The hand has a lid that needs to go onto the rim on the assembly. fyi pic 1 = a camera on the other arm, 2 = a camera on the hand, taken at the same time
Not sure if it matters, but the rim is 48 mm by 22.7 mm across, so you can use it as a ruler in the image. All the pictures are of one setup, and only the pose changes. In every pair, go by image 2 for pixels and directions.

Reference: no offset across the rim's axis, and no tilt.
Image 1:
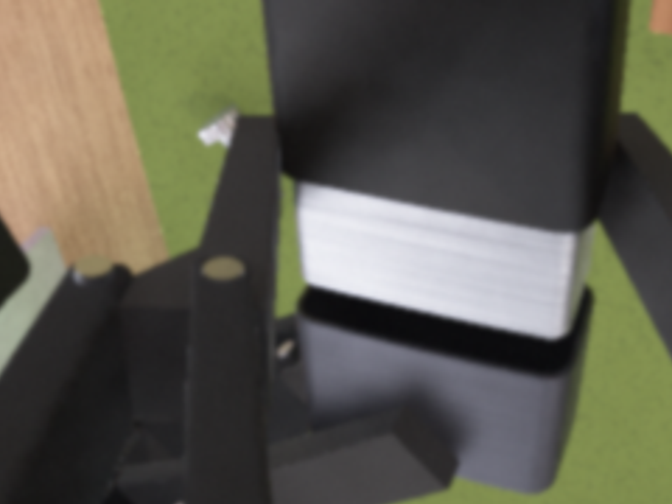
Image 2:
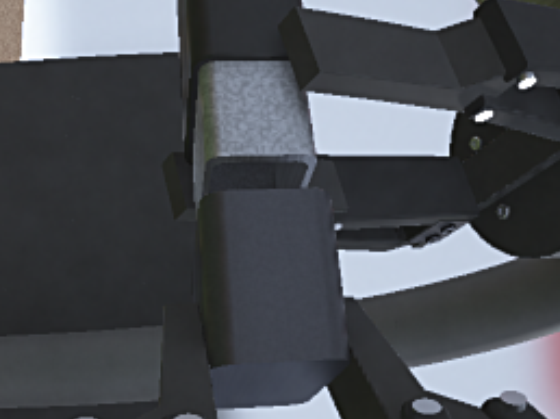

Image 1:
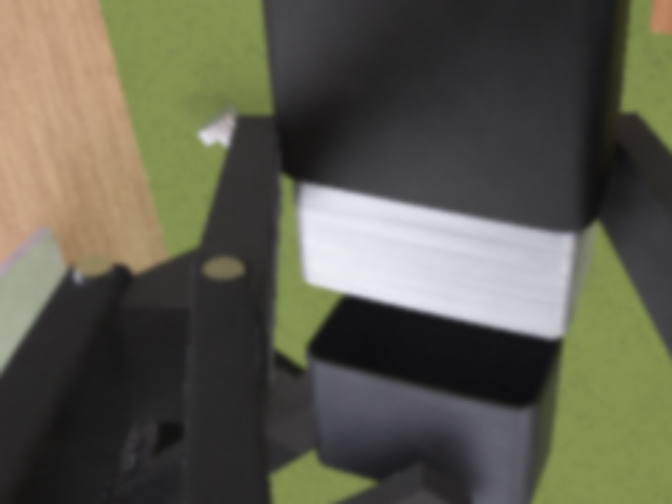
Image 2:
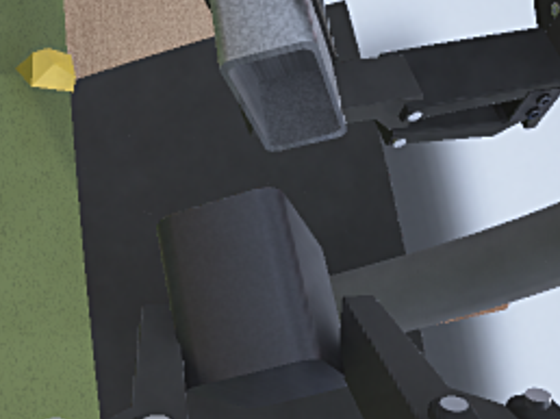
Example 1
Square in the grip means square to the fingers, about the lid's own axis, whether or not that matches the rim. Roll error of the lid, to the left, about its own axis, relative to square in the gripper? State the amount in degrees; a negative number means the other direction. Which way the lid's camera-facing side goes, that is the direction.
22
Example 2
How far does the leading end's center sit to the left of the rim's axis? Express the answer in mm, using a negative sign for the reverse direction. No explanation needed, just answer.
14.5
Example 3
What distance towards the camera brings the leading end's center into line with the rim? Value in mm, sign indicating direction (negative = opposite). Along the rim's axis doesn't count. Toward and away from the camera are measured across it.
-4.1
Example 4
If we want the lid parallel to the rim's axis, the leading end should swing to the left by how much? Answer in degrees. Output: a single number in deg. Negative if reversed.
-4
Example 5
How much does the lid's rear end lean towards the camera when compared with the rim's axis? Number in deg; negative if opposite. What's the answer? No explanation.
-1
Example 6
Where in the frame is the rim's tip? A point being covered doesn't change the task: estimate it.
(289, 102)
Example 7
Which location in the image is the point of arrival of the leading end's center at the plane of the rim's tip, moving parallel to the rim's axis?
(228, 103)

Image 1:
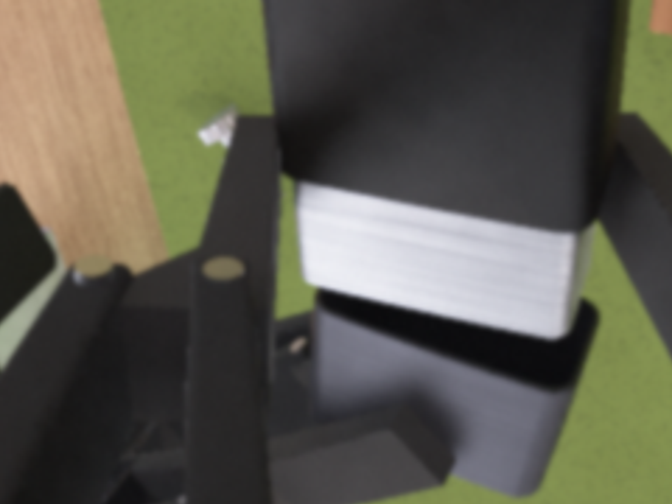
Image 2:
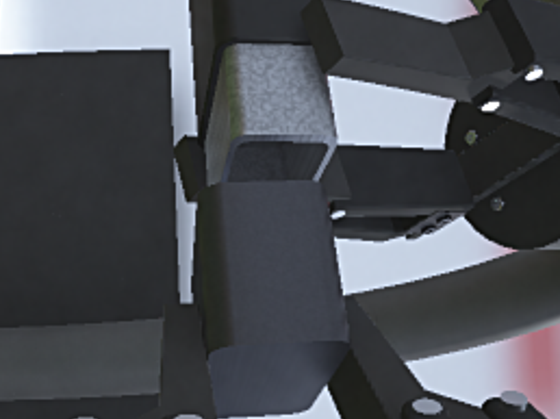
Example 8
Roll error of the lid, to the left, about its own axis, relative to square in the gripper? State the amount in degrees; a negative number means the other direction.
0
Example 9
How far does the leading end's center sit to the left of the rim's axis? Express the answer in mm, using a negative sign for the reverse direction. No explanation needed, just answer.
4.8
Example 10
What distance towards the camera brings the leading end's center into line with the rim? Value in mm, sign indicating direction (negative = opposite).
0.2
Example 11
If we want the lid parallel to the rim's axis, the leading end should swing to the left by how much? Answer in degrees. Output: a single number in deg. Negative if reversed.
-1
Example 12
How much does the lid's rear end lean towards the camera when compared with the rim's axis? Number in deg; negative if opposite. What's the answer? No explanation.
6
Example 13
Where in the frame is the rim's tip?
(268, 186)
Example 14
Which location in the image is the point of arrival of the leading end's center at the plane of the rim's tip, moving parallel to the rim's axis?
(247, 188)
